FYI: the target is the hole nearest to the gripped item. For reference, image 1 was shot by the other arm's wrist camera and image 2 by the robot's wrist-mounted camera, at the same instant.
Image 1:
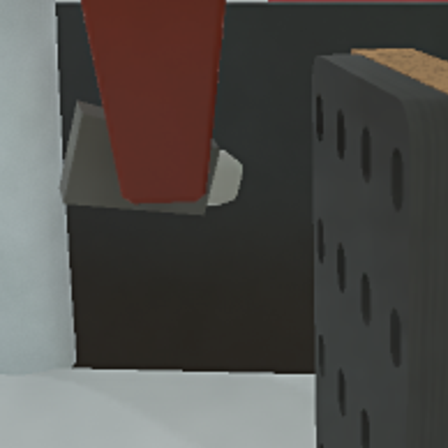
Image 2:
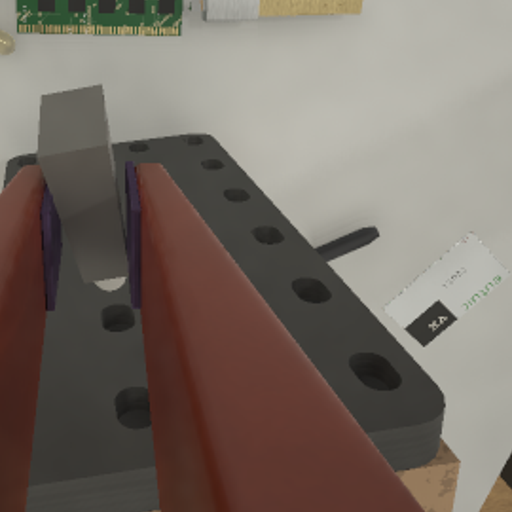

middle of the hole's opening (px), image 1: (366, 155)
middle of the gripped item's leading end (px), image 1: (236, 181)
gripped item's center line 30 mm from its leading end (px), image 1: (106, 158)
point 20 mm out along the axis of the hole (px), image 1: (282, 159)
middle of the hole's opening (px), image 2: (136, 406)
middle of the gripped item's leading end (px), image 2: (111, 275)
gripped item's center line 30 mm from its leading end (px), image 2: (81, 156)
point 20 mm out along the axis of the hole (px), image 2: (128, 330)
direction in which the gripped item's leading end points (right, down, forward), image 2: [0.17, 0.77, 0.62]
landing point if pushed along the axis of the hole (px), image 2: (124, 395)
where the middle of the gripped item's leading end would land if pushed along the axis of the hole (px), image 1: (368, 174)
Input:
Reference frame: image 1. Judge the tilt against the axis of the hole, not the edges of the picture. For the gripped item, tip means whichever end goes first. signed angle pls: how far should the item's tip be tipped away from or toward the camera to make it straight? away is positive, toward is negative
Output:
-9°
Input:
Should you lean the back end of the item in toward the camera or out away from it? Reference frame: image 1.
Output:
away
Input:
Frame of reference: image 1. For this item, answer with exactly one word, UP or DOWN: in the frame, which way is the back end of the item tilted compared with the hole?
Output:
UP
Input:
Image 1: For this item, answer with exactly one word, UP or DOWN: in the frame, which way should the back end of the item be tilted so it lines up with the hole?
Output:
DOWN
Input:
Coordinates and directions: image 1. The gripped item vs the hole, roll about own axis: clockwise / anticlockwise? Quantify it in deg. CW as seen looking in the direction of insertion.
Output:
clockwise, 5°
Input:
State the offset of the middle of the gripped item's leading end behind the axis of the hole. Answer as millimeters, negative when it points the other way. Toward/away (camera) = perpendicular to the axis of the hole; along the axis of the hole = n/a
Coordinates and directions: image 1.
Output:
-1
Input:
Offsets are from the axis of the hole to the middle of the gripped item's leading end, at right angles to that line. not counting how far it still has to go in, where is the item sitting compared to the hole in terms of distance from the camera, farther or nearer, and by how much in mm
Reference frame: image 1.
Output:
nearer, 1 mm
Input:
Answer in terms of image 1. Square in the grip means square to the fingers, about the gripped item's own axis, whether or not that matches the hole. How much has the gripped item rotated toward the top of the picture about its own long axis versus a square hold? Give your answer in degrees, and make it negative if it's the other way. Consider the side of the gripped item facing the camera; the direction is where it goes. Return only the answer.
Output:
2
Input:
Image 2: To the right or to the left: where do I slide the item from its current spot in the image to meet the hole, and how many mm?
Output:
To the right, 2 mm
